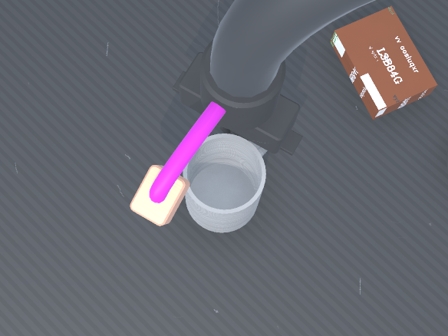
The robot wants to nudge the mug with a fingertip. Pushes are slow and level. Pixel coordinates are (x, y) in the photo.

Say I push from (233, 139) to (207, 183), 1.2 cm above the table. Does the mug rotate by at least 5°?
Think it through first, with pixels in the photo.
In the photo, it goes mostly down.
The center of mass is at (227, 182). Projected to the push's height, it's at (226, 189).
The push's line passes left of the center of mass.
Pushing down, left of the center of mass, turns it counterclockwise.
Answer: Yes
